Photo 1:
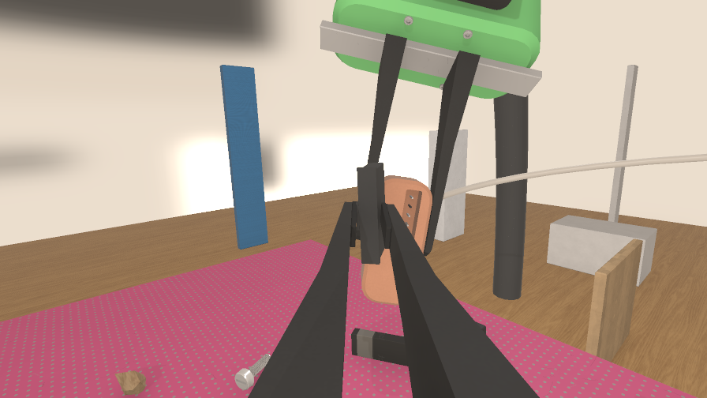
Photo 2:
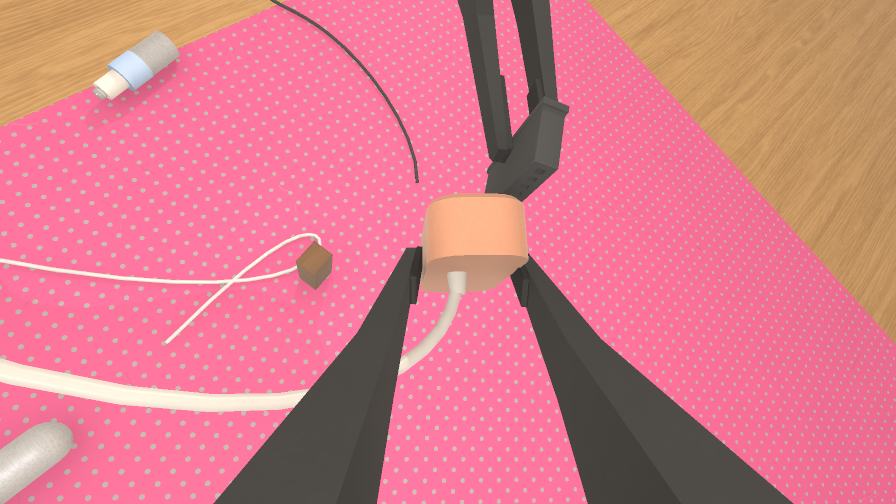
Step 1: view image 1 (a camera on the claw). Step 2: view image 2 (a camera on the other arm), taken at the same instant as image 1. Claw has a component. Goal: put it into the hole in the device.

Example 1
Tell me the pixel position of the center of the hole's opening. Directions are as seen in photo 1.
[407, 230]
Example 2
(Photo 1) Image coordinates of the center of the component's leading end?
[377, 205]
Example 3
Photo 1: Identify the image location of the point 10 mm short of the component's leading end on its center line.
[372, 211]
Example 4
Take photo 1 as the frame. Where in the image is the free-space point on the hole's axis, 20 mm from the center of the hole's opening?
[415, 244]
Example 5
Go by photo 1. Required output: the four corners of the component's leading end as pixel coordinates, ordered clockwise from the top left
[368, 162], [383, 162], [386, 245], [371, 244]
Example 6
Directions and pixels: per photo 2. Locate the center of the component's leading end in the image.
[513, 196]
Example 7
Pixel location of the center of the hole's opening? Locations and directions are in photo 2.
[454, 219]
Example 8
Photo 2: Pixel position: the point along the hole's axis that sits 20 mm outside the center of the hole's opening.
[452, 156]
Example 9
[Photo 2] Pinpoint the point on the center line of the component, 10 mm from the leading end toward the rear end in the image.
[519, 166]
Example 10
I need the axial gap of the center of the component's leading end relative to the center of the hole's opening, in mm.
3.3
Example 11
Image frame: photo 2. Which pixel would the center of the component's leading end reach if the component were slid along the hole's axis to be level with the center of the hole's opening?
[514, 207]
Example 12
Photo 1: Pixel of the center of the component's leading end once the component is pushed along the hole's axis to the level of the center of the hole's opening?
[377, 203]
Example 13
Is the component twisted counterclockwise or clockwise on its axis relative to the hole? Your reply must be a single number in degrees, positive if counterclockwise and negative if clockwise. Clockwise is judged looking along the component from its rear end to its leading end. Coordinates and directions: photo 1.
11
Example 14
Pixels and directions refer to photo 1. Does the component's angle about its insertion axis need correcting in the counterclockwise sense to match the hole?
No.
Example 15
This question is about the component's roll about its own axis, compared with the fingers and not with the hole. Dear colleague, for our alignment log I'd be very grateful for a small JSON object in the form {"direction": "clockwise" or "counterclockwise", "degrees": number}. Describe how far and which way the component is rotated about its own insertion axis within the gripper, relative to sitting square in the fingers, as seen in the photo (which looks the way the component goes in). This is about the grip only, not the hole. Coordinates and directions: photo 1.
{"direction": "counterclockwise", "degrees": 6}
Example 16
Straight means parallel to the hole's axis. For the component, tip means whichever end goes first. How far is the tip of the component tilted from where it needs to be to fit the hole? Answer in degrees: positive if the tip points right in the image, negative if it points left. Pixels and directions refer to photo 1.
+15°
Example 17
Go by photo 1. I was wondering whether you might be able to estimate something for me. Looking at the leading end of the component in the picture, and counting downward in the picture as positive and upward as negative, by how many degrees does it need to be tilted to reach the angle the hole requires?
+4°
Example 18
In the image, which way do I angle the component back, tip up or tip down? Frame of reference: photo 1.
Tip down
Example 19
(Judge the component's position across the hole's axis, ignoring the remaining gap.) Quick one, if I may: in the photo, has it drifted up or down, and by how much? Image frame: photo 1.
Up, 12.4 mm
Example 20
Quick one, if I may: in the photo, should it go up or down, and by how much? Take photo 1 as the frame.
Down, 12.4 mm
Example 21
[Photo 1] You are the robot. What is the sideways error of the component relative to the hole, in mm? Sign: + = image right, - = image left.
-13.7 mm
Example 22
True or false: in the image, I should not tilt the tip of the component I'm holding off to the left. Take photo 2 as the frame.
True
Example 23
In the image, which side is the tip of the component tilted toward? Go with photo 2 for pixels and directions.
Left
